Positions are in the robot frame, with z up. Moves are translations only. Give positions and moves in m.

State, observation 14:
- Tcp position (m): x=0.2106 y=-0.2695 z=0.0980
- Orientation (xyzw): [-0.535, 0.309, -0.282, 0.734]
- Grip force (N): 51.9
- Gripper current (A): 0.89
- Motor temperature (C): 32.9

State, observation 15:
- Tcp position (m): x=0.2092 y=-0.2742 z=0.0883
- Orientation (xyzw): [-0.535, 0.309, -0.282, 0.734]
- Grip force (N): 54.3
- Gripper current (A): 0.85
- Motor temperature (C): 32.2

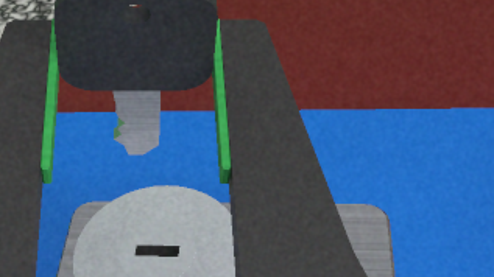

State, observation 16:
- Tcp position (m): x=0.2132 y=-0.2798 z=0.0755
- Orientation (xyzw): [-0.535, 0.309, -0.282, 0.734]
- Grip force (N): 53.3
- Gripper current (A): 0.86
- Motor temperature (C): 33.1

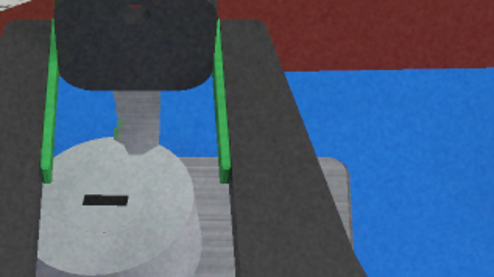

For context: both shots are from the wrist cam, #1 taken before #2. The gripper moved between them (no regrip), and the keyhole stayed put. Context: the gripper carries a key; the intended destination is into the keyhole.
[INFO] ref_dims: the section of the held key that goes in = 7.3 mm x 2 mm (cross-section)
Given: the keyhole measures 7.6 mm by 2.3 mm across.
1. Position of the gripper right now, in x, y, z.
x=0.2132 y=-0.2798 z=0.0755
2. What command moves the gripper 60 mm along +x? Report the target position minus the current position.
x=0.0600 y=0.0000 z=0.0000
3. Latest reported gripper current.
0.86 A
